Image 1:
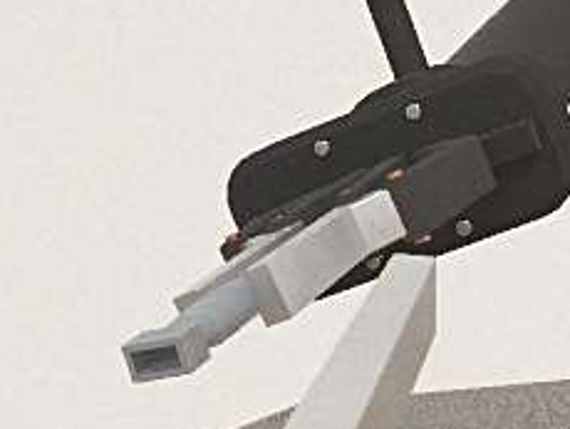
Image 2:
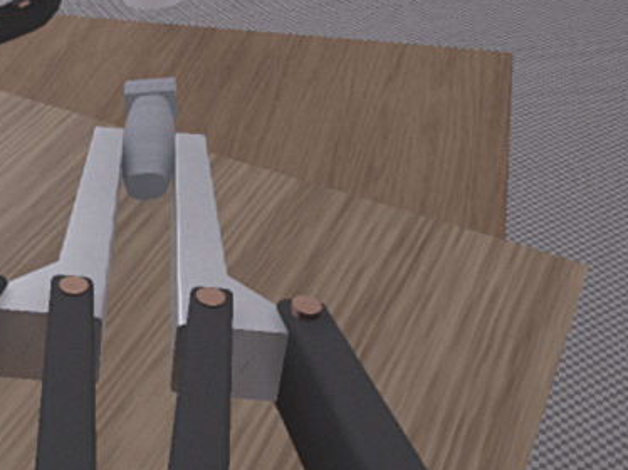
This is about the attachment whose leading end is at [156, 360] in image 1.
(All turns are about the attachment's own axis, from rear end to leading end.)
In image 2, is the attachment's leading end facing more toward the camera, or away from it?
away
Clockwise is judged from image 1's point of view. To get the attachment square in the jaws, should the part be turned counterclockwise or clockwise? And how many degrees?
9° counterclockwise
